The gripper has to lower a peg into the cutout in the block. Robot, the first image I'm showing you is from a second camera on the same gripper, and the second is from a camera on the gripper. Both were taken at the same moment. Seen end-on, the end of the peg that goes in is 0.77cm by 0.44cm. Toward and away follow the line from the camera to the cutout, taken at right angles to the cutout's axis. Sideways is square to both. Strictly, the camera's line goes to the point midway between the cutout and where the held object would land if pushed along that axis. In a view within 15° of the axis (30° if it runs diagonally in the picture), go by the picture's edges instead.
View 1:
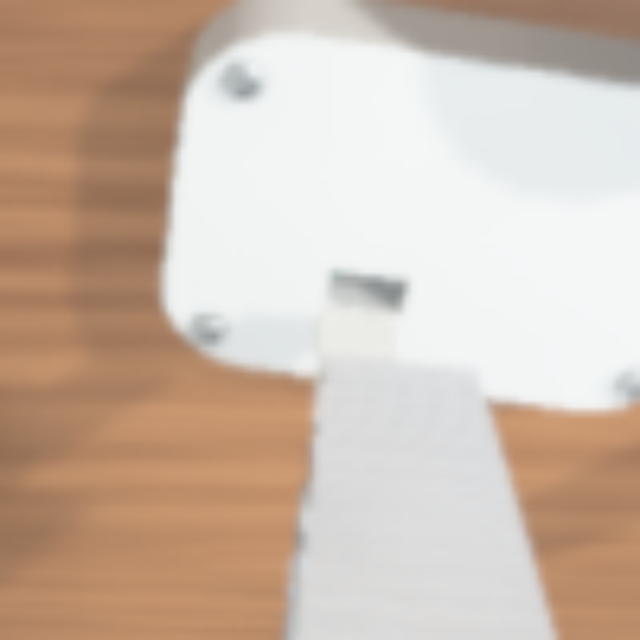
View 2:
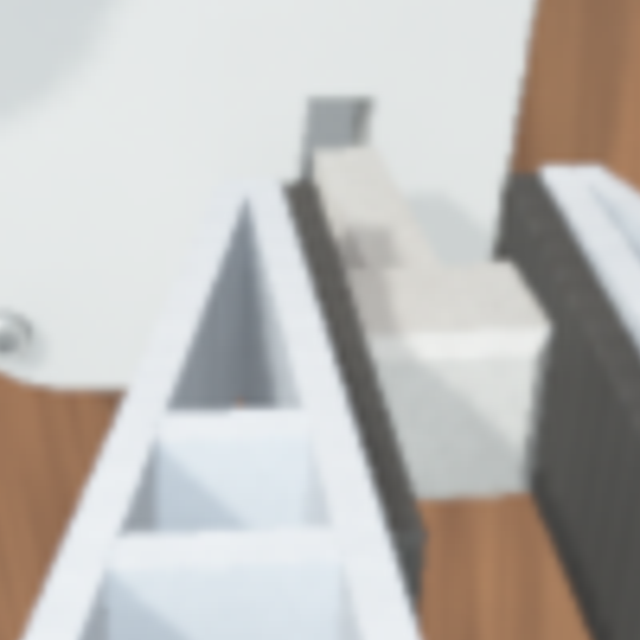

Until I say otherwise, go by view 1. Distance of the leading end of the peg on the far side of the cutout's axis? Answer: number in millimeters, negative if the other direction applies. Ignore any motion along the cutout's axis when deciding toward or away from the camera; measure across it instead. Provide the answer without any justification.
-0.5
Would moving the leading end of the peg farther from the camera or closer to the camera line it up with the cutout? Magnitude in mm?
0.5 mm farther
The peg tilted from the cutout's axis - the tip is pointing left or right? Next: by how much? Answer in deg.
Hard to tell from this view: probably between 15° left and 15° right. A closer look or another angle would help.
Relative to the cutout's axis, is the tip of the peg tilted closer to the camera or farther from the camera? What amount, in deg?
Unclear from this view: probably between 13° closer and 16° farther. I'd look again from closer, or from another side.
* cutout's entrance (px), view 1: (364,294)
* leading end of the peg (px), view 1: (353,323)
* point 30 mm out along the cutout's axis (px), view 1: (361,508)
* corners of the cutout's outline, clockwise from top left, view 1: (330,272), (406,282), (398,316), (323,306)
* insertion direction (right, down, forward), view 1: [0.00, -0.67, 0.75]
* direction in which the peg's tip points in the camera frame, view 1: [-0.06, -0.69, 0.72]
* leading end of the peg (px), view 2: (342,198)
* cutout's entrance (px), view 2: (337,150)
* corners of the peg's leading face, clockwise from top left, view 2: (313,149), (376,146), (370,245), (310,248)
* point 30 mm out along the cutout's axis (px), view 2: (419,384)
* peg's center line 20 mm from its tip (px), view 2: (406,336)
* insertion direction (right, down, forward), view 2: [-0.05, -0.54, 0.84]
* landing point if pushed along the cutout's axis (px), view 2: (331,164)
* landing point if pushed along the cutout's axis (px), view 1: (354,290)
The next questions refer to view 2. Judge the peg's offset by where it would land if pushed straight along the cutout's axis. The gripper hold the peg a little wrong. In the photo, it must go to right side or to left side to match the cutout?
Right side
